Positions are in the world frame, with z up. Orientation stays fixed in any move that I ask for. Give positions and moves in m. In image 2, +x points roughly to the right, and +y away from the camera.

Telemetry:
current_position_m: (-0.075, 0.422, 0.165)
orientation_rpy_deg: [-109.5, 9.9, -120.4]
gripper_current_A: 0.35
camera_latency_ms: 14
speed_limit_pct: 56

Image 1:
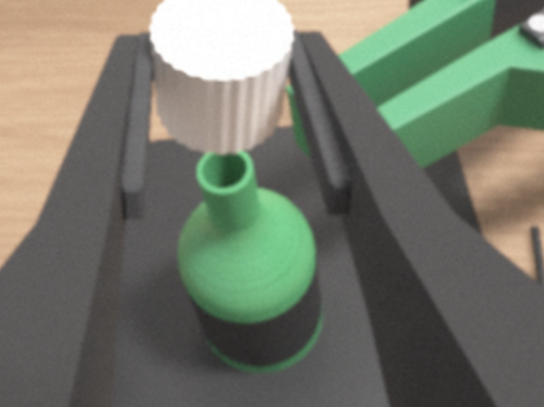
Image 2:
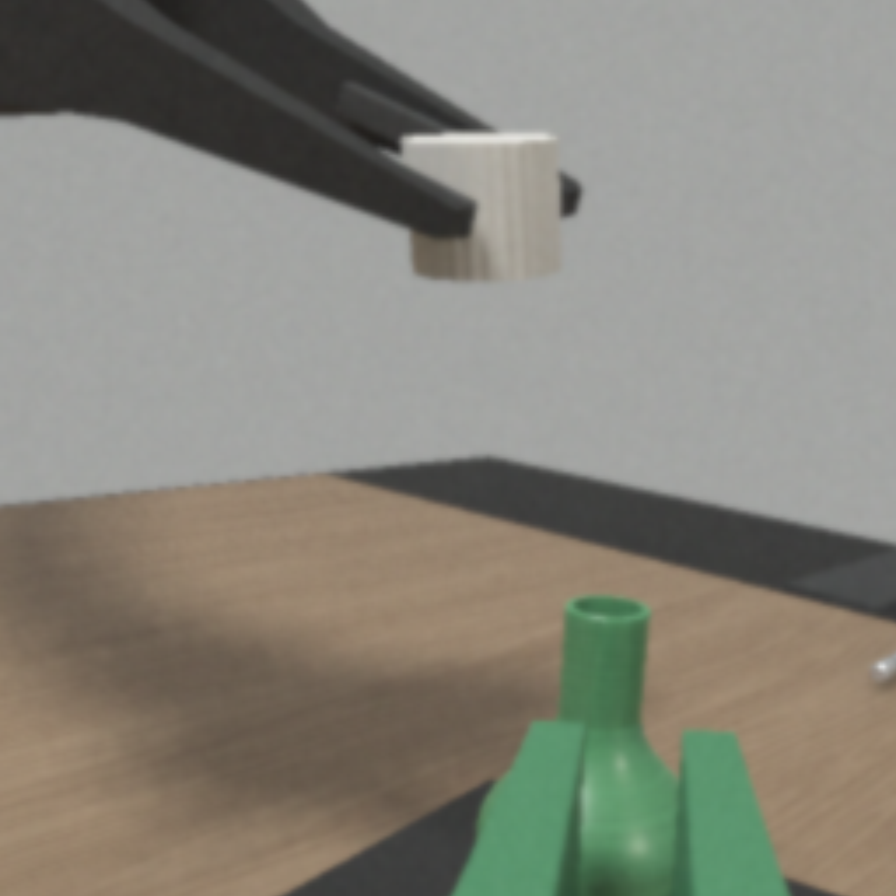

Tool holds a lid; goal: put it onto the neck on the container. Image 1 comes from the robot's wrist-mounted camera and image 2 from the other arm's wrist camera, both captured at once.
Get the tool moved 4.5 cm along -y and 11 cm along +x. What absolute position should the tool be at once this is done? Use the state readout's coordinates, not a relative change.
(0.035, 0.377, 0.165)
